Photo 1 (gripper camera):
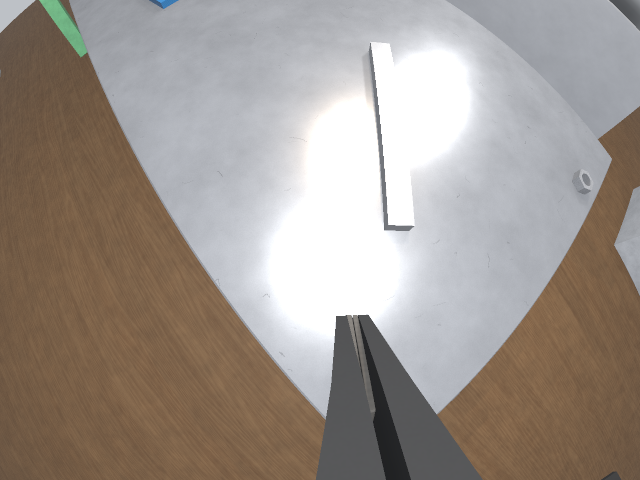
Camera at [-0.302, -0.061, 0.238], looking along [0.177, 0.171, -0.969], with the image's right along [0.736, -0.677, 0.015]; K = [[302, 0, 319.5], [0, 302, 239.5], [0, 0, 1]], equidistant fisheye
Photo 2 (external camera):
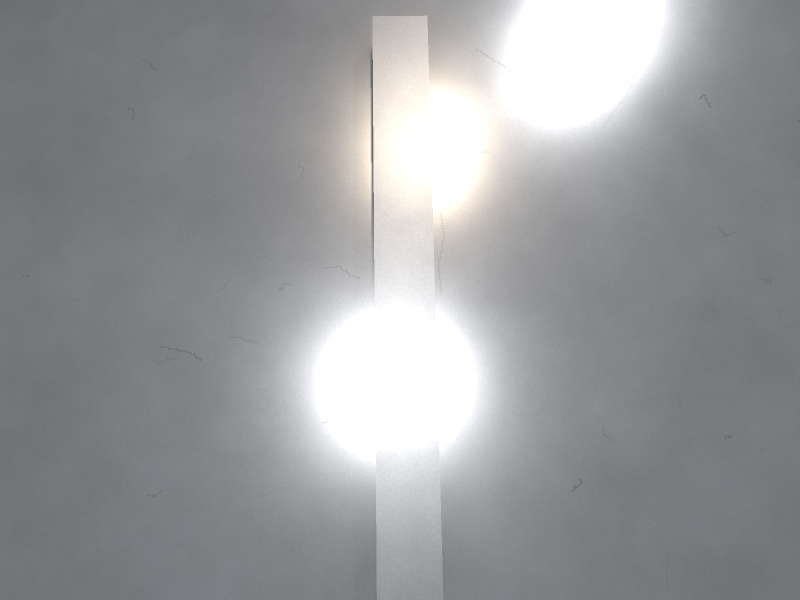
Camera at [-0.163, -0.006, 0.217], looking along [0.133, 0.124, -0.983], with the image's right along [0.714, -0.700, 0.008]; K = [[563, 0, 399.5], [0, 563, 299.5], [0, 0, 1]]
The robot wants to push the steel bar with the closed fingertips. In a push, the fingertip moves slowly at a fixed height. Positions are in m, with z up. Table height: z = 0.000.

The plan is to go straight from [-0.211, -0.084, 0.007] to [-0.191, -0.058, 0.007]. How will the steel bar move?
It slides along with almost no turn.
